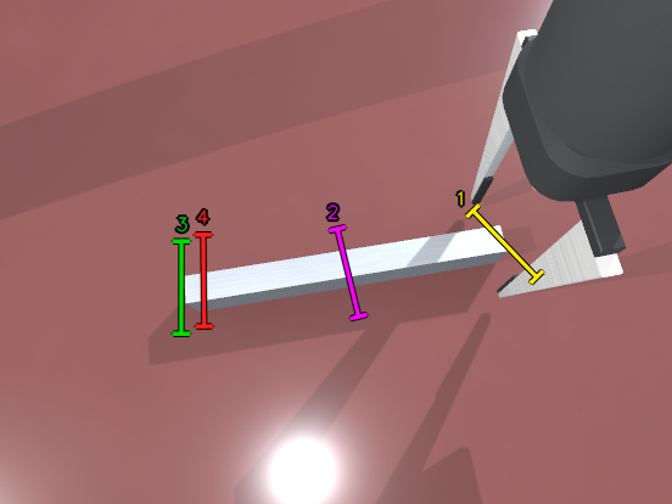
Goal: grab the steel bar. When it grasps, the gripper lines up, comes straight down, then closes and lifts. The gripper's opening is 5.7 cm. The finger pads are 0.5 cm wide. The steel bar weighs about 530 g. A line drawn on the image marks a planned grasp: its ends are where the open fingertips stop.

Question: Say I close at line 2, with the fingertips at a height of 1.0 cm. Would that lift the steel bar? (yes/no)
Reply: yes
